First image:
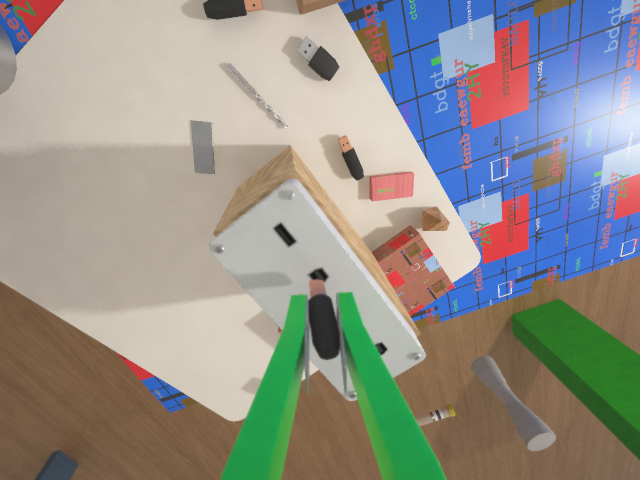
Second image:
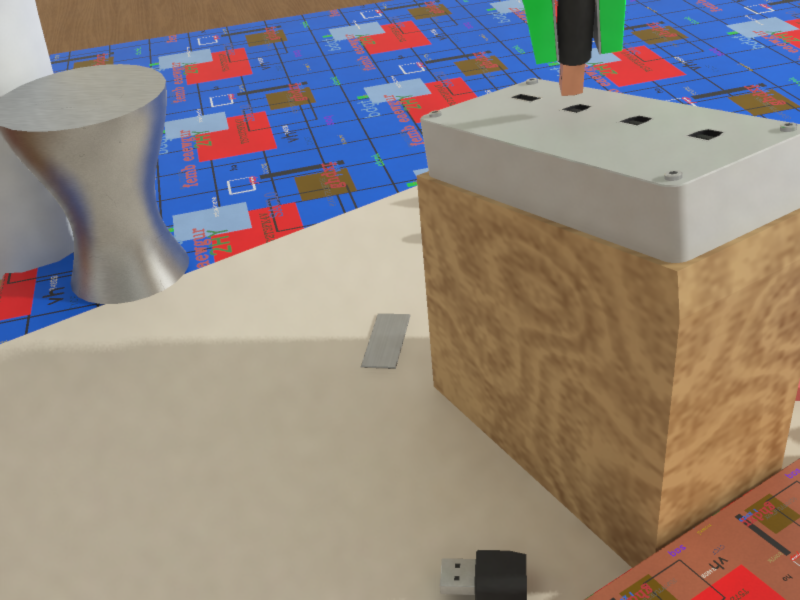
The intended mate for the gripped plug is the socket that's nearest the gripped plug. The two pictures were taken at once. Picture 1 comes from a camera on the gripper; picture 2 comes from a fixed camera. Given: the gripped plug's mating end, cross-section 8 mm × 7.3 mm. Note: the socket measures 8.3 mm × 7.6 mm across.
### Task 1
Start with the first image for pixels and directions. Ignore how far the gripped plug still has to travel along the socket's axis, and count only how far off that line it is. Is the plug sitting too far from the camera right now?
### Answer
Yes

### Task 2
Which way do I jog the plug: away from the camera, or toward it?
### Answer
toward

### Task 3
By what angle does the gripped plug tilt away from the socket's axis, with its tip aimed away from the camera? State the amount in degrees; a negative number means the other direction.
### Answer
-16

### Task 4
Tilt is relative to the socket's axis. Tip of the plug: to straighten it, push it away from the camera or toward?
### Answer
Away

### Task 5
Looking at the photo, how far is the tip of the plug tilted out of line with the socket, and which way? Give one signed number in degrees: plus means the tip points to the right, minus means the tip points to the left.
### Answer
-7°

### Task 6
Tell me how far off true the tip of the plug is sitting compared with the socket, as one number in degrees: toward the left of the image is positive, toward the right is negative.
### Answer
7°

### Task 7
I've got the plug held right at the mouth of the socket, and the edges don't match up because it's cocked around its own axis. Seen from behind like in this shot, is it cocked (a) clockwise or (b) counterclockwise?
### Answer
a

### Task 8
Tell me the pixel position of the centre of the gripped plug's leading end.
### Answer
(316, 285)

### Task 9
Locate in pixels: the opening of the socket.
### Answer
(319, 276)

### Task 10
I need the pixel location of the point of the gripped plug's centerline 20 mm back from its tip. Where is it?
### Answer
(322, 315)

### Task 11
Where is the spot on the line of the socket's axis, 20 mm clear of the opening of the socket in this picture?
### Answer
(319, 294)

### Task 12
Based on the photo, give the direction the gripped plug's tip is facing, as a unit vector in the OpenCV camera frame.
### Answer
[-0.14, -0.55, 0.82]

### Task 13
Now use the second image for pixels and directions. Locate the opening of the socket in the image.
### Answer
(577, 108)

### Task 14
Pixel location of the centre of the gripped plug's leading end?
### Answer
(571, 89)

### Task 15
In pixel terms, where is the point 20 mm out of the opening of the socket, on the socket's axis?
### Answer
(572, 50)

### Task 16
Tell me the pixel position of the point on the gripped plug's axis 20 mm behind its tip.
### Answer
(574, 35)

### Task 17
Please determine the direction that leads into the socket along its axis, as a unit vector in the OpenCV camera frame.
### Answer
[0.17, 0.89, 0.43]

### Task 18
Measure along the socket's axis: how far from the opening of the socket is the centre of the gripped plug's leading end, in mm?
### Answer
7.1 mm

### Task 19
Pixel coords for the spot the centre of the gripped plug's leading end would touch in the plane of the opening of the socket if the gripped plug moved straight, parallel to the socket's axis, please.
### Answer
(572, 110)

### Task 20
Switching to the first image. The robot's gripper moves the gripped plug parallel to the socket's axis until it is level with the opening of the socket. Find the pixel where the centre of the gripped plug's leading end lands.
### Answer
(316, 279)

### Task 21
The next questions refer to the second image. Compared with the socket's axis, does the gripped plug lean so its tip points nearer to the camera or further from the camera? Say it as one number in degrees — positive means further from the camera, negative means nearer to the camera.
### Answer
16

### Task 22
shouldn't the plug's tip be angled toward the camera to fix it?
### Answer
yes
